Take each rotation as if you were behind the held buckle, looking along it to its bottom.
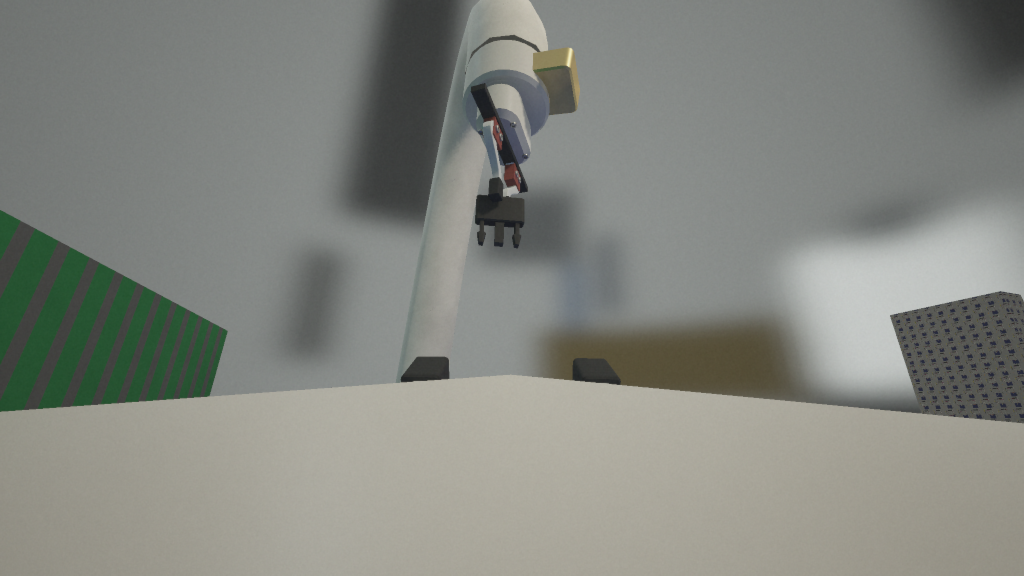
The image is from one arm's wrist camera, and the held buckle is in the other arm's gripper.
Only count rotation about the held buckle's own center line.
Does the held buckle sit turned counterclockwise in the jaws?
Yes
